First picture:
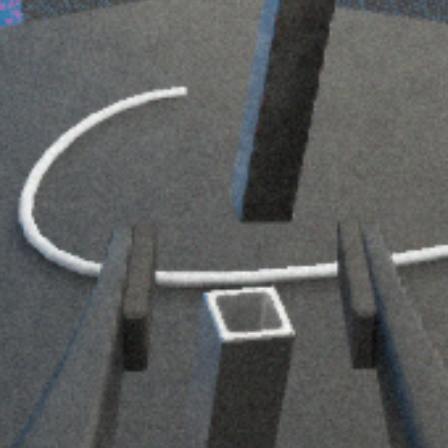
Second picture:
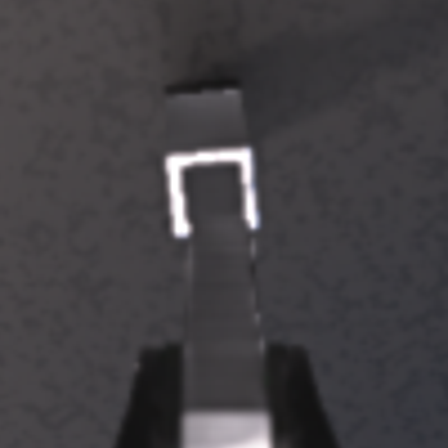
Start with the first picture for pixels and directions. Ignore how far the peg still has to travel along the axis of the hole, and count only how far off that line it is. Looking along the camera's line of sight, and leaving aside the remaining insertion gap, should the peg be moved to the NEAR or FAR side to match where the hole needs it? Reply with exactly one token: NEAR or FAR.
NEAR

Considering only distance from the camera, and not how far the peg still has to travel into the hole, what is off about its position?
It is too far from the camera

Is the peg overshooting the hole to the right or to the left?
left

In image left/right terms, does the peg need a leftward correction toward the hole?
No

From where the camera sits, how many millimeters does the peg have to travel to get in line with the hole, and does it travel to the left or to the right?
0.7 mm, to the right
